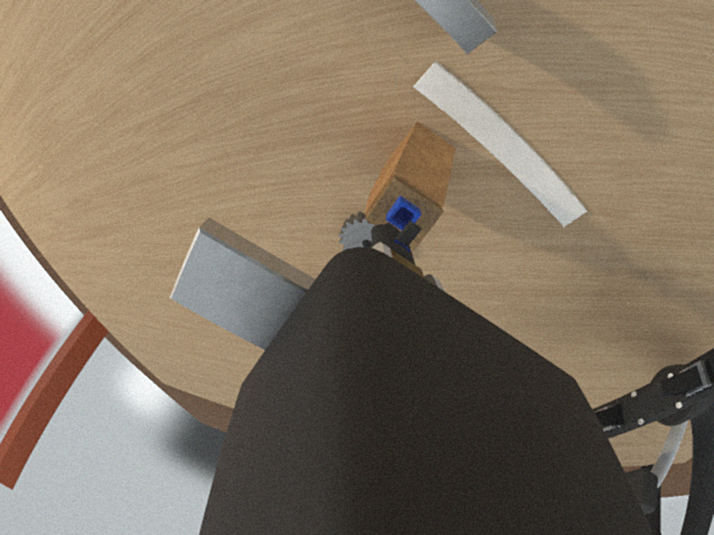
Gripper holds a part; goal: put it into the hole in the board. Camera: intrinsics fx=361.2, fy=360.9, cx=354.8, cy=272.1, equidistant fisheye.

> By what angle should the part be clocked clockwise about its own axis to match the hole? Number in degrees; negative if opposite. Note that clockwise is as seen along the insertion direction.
-2

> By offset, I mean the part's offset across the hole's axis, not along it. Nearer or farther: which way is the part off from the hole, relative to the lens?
Farther

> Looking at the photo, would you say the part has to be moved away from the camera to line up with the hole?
No

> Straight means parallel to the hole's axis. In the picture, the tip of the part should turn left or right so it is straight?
right

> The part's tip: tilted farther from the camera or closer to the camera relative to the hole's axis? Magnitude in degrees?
closer, 4°

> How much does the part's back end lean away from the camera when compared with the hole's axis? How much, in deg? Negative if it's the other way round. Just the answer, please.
4

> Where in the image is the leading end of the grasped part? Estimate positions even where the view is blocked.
(388, 231)

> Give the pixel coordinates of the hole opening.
(403, 217)

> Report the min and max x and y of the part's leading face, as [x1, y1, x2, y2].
[377, 221, 399, 241]

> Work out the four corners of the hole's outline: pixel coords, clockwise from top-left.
(401, 205), (416, 215), (405, 229), (391, 219)

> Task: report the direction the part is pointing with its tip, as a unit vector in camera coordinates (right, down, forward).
[0.00, -0.49, 0.87]

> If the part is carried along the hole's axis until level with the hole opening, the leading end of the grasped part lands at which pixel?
(388, 229)

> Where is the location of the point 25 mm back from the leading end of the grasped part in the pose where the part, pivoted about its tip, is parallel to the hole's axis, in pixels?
(387, 253)
